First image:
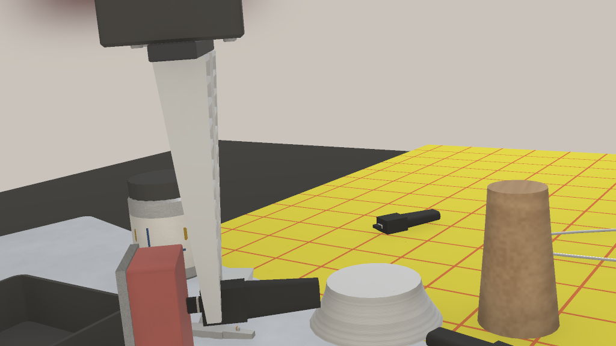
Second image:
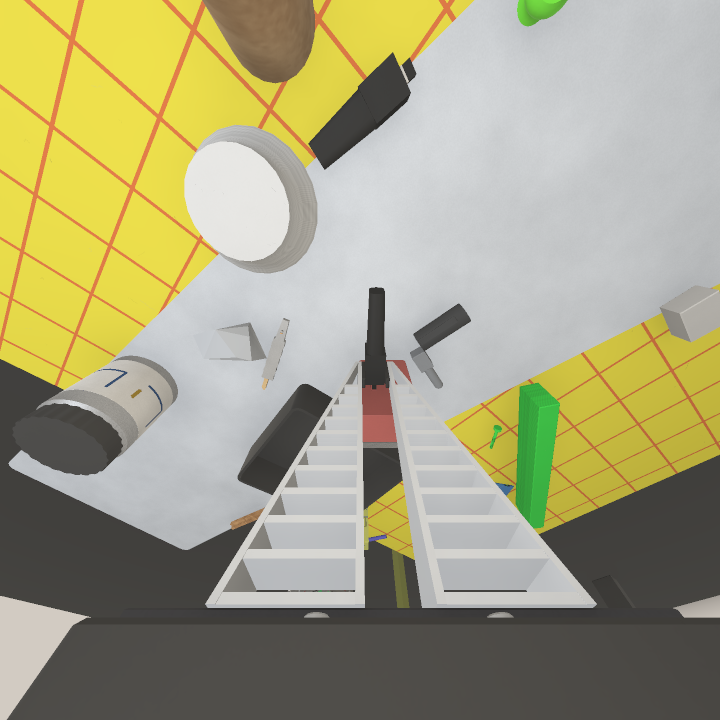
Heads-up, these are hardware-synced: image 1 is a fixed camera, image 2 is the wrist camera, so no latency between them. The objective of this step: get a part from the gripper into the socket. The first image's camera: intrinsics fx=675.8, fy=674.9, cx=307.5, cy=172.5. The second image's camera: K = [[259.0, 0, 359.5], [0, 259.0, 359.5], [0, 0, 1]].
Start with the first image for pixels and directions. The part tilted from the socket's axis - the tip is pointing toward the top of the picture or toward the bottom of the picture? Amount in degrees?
0°
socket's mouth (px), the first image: (186, 305)
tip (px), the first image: (187, 305)
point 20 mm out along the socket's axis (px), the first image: (230, 301)
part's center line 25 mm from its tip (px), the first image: (241, 300)
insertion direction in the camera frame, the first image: [-0.99, 0.09, -0.07]
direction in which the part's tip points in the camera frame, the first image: [-0.99, 0.09, -0.07]
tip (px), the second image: (373, 386)
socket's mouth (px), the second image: (373, 386)
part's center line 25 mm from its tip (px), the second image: (375, 351)
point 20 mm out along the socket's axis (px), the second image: (374, 359)
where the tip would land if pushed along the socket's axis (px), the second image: (373, 386)
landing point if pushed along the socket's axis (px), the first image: (186, 305)
